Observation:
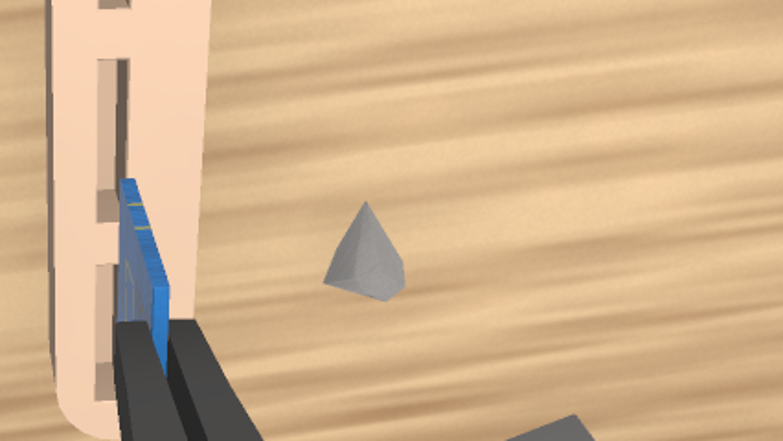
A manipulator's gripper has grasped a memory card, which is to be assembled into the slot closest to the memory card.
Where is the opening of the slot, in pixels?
(112, 144)
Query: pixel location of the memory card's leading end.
(125, 254)
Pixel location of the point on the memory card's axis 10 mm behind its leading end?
(134, 287)
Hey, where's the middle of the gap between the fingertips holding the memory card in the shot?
(152, 342)
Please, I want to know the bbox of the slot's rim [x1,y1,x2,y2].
[96, 59, 128, 223]
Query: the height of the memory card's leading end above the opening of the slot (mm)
18.4
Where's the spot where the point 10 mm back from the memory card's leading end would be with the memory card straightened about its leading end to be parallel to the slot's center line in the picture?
(134, 287)
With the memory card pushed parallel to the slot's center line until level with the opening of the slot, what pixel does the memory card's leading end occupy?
(110, 201)
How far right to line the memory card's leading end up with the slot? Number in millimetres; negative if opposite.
2.8
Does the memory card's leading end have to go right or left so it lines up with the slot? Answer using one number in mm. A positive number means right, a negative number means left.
2.8
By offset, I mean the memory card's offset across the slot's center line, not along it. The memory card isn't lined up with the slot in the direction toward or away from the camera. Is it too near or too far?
Too far
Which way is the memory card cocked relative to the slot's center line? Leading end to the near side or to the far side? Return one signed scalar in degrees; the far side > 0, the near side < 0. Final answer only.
0
